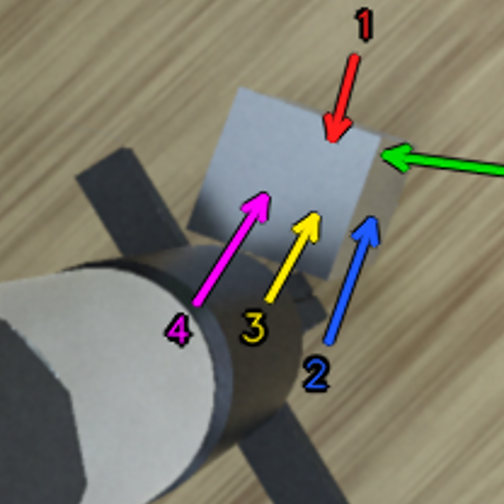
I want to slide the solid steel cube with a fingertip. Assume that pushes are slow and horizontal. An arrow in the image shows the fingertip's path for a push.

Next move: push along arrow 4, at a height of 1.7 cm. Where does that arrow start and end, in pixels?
From (197, 302) to (264, 197)

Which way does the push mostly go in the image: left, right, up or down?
up

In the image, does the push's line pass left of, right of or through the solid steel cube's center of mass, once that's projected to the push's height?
Left of it

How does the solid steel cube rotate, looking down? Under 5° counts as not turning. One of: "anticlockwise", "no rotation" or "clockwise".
clockwise
